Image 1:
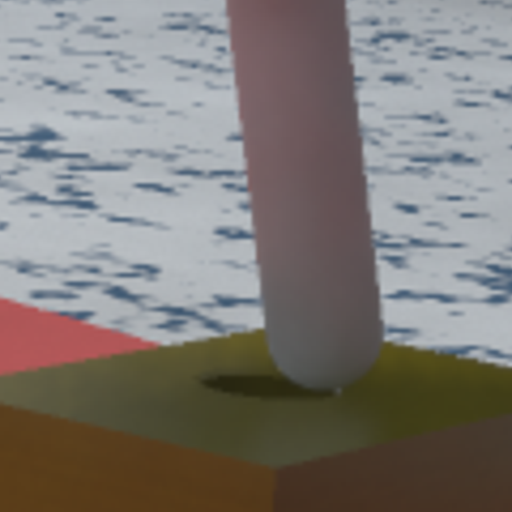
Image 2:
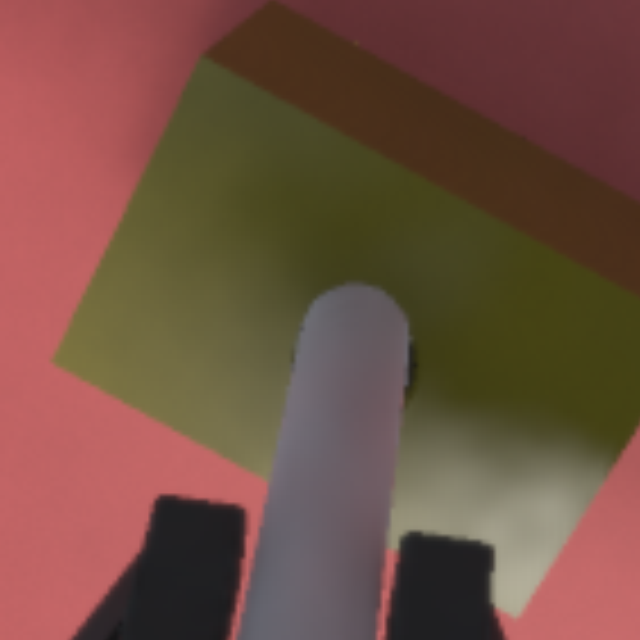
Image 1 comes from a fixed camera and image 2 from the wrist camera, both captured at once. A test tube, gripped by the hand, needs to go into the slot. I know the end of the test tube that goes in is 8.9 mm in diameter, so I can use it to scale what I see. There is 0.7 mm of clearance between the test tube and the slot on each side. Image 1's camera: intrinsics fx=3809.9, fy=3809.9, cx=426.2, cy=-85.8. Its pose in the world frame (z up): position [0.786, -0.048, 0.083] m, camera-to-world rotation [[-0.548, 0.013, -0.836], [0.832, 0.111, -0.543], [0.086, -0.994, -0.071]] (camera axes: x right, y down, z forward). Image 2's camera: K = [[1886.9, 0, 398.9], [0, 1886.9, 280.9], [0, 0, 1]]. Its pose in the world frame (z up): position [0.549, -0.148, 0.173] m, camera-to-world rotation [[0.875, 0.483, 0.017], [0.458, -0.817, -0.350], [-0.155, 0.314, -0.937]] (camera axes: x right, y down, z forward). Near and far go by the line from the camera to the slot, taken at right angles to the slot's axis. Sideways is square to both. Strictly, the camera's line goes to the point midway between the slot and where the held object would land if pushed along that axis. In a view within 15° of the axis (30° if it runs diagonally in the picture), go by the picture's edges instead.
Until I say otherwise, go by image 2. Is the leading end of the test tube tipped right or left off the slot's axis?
left

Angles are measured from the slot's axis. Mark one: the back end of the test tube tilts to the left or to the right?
right

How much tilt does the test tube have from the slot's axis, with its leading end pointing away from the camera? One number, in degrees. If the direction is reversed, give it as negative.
-8

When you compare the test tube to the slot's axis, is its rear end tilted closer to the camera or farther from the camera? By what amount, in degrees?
farther, 8°

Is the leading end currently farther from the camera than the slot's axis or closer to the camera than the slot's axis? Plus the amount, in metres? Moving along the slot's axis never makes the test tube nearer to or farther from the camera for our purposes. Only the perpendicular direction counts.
closer, 0.0046 m

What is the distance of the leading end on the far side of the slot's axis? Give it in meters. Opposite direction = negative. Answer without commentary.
-0.0046
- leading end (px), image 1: (331, 387)
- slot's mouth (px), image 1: (268, 383)
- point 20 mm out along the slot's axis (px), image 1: (290, 122)
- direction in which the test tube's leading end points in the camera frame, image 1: [0.11, 0.98, 0.14]
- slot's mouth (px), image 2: (355, 364)
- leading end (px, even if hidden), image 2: (359, 311)
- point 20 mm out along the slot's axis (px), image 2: (307, 460)
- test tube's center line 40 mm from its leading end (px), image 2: (309, 623)
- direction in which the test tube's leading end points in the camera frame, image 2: [0.06, -0.49, 0.87]
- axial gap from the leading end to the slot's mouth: 0.0003 m
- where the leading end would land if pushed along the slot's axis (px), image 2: (360, 310)
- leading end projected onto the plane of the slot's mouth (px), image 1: (331, 391)

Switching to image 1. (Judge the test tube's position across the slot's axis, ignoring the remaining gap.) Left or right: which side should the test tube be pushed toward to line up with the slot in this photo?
left

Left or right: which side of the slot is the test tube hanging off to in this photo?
right
